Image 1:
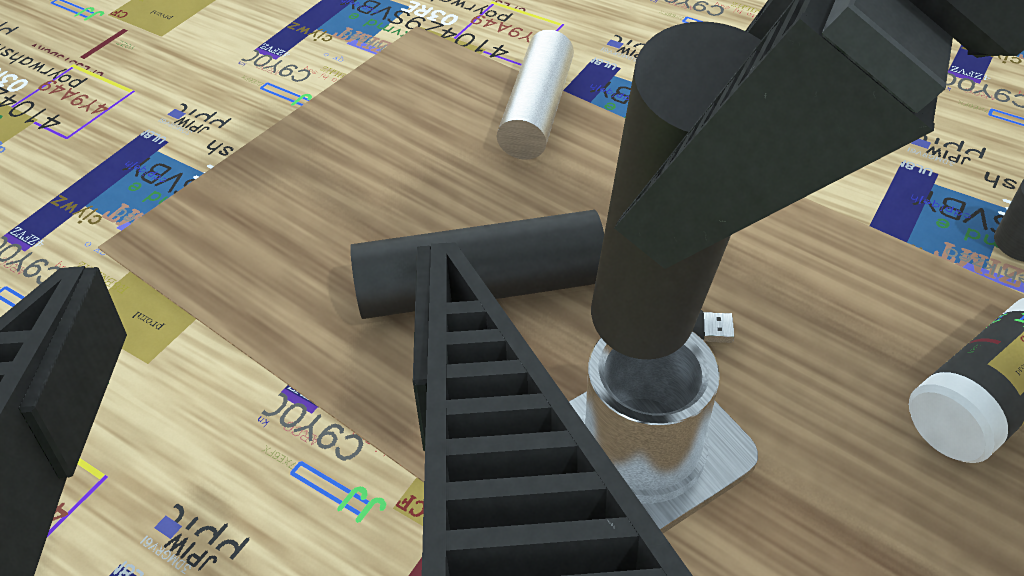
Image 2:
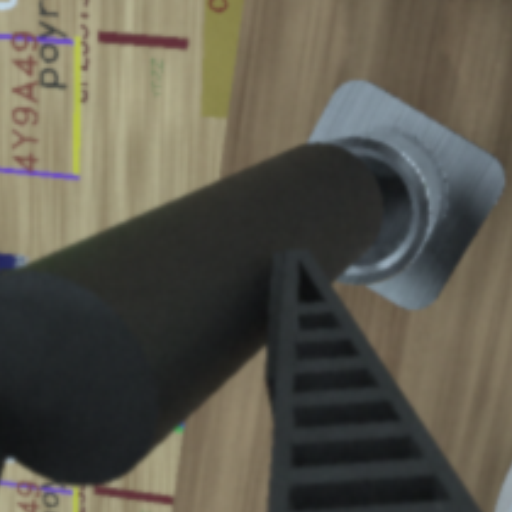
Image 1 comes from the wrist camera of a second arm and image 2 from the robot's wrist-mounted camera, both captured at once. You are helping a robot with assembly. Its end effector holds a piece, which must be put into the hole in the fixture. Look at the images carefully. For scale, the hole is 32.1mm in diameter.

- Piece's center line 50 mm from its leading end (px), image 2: (230, 266)
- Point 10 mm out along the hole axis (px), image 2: (349, 216)
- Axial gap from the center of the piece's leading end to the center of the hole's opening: 3.01 cm
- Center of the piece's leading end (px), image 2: (322, 205)
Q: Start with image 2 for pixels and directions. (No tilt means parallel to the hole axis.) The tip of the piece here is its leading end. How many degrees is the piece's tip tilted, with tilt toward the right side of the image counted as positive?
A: 9°
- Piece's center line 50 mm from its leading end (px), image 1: (669, 220)
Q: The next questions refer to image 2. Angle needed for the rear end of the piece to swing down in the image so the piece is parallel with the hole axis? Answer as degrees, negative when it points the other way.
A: -7
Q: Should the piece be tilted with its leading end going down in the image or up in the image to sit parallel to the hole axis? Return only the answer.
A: Down
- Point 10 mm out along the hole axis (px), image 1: (656, 350)
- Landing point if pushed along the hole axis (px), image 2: (343, 194)
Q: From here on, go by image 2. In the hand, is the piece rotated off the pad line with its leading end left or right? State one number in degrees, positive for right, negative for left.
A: 19
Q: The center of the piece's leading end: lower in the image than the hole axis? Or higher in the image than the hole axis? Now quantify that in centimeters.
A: Higher, 0.50 cm
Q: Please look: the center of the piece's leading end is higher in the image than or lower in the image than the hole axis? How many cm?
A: Higher, 0.50 cm
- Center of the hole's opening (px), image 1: (653, 368)
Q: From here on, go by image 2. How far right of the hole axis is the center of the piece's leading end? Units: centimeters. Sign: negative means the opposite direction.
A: -0.33
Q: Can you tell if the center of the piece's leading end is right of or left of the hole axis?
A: Left
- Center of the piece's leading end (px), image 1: (642, 312)
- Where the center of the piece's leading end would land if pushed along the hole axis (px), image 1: (635, 370)
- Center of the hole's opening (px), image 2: (355, 212)
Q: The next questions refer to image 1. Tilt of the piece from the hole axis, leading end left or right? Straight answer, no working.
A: Left
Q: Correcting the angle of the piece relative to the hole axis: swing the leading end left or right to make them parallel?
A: Right
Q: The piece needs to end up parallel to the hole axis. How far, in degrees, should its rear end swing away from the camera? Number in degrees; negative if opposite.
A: 11
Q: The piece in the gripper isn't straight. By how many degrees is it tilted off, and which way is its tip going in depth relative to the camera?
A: 11°, tip away from the camera
